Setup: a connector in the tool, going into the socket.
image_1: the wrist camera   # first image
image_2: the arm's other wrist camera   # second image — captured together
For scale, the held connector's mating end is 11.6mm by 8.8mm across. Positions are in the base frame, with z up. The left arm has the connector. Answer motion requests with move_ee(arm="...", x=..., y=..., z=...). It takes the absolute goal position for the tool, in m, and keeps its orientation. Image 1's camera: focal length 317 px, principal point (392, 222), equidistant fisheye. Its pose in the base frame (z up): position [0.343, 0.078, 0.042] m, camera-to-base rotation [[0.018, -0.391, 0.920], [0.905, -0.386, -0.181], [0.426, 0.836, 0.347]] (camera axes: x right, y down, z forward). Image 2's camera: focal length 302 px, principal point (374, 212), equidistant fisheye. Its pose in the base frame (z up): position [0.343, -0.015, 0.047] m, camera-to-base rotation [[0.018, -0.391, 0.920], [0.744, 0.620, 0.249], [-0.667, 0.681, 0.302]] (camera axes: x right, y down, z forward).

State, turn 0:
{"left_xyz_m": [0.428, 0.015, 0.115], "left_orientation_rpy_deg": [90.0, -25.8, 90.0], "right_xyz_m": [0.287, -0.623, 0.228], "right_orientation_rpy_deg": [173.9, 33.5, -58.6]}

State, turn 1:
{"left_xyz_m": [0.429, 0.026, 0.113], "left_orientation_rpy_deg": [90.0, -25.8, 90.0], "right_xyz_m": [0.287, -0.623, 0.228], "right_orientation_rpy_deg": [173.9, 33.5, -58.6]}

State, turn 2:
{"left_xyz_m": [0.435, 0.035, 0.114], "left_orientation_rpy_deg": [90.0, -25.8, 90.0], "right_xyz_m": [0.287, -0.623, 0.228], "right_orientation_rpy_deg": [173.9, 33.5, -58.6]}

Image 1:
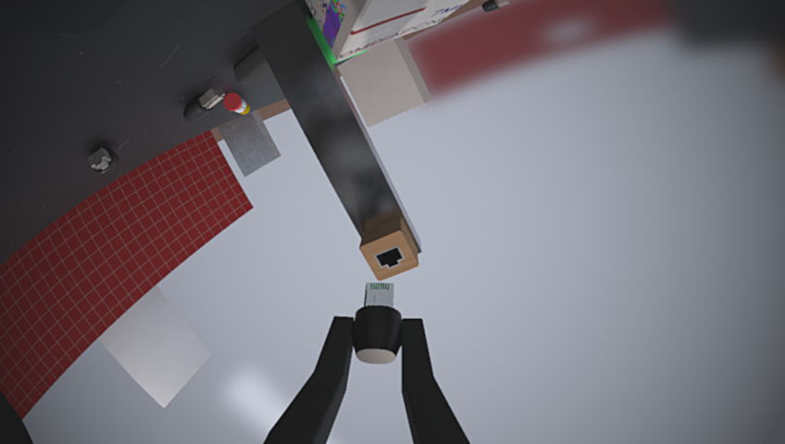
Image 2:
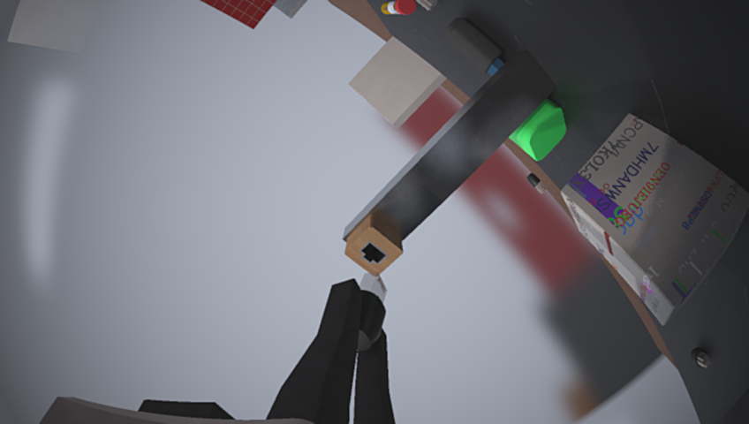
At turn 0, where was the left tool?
[0.428, 0.015, 0.115]
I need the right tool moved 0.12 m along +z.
move_ee(arm="right", x=0.287, y=-0.623, z=0.348)
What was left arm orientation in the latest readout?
[90.0, -25.8, 90.0]
